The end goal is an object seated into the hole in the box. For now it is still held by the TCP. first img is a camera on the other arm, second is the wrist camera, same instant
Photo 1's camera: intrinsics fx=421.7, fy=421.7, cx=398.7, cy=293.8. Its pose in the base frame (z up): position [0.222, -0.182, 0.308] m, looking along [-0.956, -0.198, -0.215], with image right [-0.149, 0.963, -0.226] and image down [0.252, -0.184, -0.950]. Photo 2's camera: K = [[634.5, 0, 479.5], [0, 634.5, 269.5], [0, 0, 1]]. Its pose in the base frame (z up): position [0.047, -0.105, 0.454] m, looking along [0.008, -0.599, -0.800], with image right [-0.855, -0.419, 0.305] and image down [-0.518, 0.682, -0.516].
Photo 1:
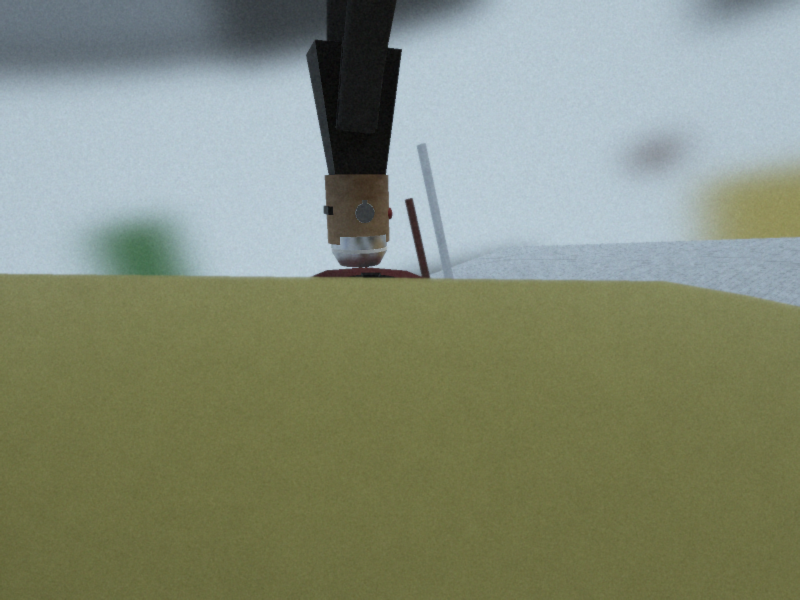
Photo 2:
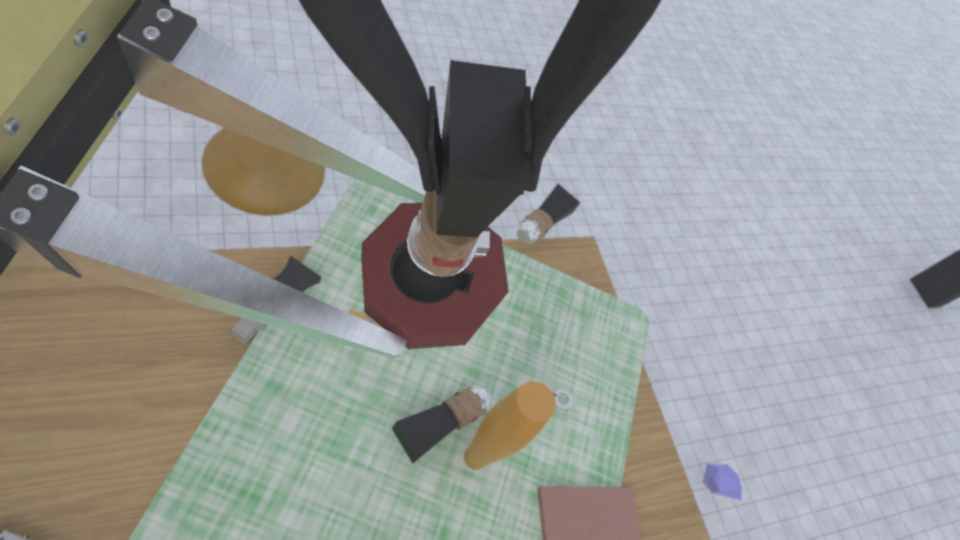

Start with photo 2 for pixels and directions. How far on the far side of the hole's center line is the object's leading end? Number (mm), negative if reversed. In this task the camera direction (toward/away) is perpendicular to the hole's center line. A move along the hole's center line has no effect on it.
4.7

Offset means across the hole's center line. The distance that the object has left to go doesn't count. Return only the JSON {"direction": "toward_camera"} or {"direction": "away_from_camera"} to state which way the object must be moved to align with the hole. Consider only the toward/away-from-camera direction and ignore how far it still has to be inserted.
{"direction": "toward_camera"}

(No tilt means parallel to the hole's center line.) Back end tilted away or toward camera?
away

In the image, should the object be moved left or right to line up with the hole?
Left

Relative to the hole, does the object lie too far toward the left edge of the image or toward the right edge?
It lies too far toward the right edge.

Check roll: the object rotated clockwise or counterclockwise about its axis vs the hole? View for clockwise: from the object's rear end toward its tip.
Counterclockwise

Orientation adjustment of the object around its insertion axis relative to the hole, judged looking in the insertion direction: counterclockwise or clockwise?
clockwise

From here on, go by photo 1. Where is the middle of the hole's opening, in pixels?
(371, 280)

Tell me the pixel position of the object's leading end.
(359, 263)

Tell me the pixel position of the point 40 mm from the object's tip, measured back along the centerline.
(356, 156)

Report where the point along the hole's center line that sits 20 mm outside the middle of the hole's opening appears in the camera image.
(372, 229)

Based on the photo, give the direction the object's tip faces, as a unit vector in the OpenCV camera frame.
[0.01, 0.97, 0.25]

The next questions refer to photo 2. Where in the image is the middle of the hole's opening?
(426, 268)

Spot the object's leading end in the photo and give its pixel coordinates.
(438, 250)

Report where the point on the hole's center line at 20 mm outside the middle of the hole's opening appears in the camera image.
(434, 246)

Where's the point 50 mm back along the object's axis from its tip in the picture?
(468, 175)

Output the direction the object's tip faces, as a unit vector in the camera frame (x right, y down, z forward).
[-0.21, 0.35, 0.91]

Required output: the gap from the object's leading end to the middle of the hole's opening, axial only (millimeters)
6.6 mm

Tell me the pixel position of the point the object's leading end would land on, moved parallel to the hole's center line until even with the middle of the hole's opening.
(436, 257)

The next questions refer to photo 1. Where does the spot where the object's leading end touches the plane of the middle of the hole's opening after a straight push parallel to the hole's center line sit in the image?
(359, 279)

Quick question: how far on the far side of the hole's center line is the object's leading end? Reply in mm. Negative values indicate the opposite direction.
1.8

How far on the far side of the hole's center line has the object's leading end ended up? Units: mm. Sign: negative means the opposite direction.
1.8
